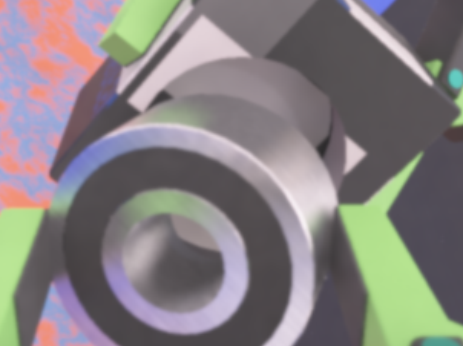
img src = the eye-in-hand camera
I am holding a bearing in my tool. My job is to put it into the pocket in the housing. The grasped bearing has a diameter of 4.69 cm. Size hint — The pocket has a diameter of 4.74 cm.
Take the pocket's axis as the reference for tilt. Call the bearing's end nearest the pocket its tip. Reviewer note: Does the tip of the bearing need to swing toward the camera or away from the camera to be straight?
The tip needs to swing 9° toward the camera.
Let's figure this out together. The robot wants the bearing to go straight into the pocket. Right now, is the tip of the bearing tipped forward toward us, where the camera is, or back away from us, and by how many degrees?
Back away from us, 9 degrees.
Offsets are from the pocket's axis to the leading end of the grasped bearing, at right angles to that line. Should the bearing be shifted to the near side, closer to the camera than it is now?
No
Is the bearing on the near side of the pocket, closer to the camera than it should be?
Yes
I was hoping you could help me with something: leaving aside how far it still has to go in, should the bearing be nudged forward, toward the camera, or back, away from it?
back
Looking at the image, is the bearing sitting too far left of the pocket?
Yes
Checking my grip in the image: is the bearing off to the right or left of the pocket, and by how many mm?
Left, 6 mm
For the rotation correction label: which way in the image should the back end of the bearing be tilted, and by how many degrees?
Right, 18°
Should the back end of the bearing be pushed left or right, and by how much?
Right, 18°
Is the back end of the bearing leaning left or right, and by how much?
Left, 18°
